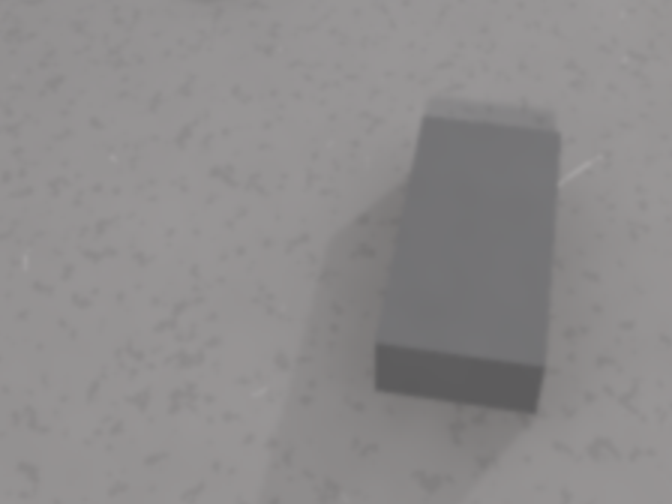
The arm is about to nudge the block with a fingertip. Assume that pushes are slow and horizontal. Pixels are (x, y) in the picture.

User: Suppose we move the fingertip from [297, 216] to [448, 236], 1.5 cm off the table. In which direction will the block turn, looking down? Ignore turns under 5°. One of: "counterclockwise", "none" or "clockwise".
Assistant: none
